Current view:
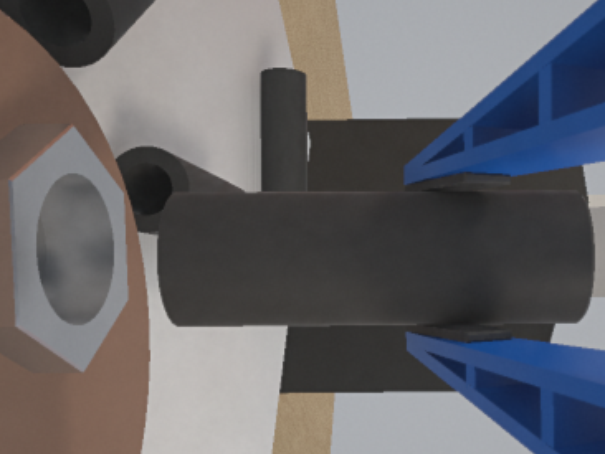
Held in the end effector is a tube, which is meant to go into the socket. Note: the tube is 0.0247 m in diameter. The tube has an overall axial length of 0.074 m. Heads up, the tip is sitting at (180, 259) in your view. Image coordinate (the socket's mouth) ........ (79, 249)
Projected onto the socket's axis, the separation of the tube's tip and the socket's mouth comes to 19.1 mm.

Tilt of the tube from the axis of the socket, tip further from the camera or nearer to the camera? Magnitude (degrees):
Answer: 2° nearer

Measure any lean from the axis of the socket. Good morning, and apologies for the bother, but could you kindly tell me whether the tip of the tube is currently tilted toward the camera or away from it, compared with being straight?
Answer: Toward

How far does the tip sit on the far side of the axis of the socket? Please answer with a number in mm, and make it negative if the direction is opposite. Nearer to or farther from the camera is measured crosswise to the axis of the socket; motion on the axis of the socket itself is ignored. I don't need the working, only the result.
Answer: -1

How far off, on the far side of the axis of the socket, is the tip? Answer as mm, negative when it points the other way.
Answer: -1
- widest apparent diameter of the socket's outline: 152 px
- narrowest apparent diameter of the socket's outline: 77 px
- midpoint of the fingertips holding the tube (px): (426, 258)
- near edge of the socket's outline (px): (36, 249)
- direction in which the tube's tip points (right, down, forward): [-1.00, 0.01, -0.03]
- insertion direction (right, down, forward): [-1.00, 0.01, 0.01]
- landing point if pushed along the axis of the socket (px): (77, 260)
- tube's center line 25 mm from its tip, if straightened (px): (316, 258)
